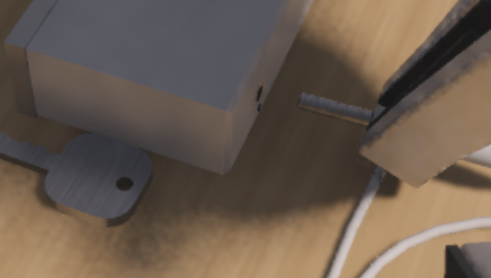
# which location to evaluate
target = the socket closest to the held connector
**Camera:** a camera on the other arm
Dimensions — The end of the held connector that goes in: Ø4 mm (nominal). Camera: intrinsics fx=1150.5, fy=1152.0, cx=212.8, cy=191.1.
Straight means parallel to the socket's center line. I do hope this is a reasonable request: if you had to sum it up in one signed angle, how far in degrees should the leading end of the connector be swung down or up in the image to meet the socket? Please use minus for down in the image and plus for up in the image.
+2°
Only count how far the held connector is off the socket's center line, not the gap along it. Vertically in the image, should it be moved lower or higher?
Lower
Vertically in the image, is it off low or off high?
High
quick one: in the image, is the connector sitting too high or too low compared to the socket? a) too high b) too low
a
